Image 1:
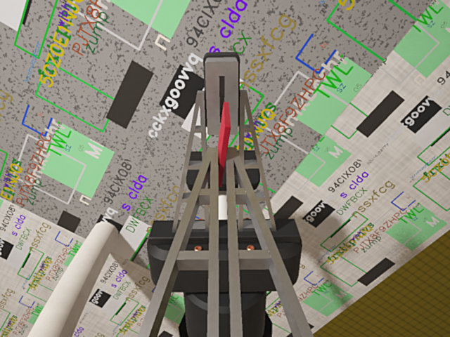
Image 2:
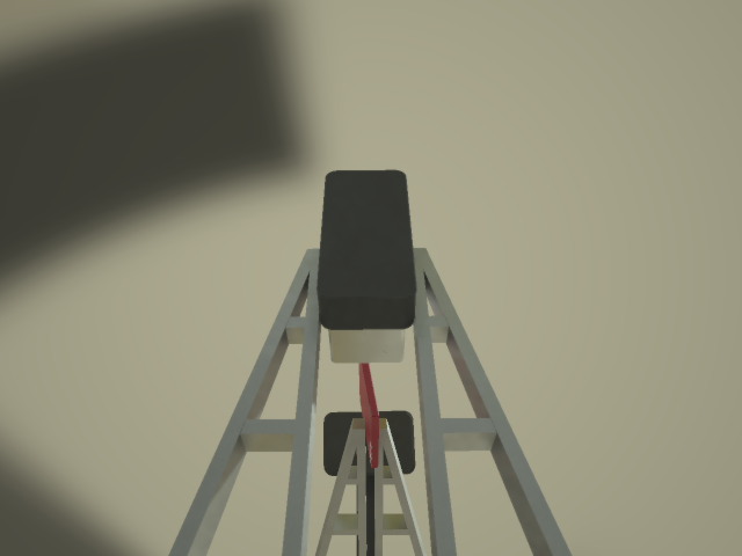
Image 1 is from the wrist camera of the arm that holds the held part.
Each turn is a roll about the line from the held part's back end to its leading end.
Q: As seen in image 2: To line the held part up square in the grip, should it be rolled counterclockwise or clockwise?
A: clockwise
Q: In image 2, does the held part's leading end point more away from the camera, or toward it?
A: toward
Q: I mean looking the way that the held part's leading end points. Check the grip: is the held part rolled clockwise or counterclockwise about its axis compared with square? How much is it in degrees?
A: clockwise, 9°
